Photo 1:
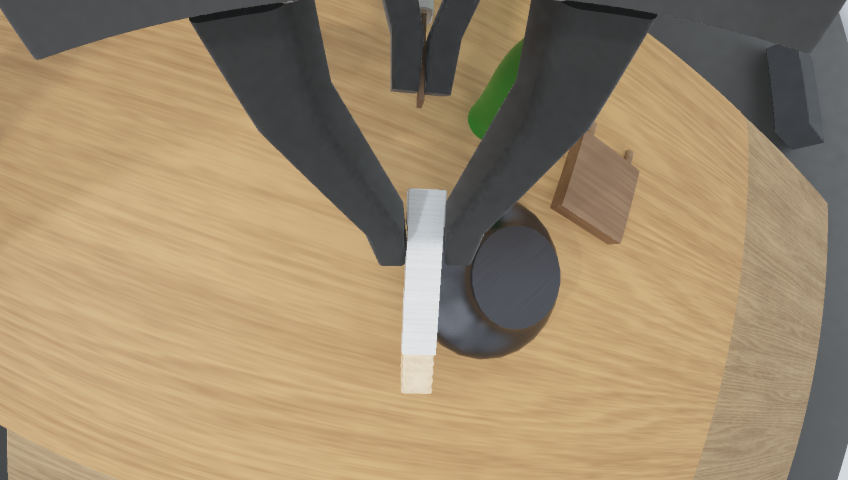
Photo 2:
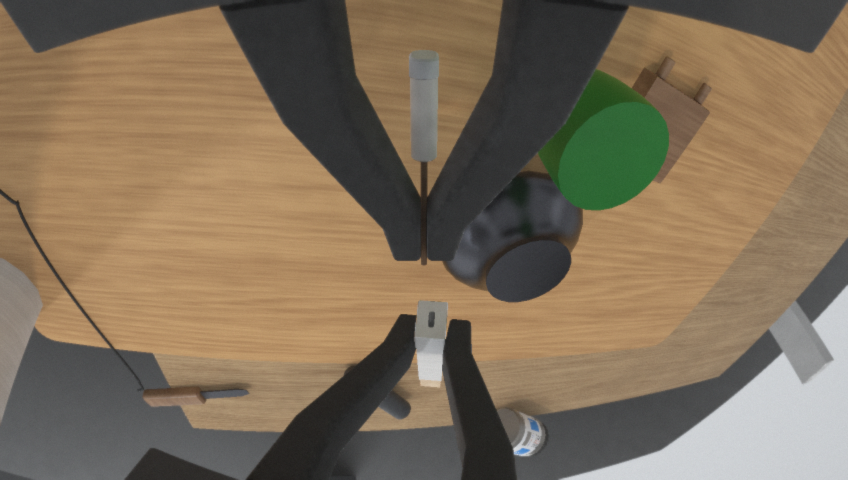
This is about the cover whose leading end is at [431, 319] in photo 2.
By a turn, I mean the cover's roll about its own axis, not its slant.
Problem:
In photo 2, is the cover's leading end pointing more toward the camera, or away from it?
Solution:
Toward
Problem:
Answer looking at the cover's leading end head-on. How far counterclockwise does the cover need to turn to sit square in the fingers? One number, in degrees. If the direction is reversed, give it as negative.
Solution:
-3
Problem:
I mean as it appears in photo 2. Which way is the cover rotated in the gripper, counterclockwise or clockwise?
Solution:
Counterclockwise
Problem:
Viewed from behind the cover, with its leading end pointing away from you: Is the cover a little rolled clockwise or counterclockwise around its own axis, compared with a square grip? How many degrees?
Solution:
3 deg clockwise
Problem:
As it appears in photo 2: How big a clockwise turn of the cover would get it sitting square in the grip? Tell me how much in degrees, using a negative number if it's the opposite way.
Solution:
3
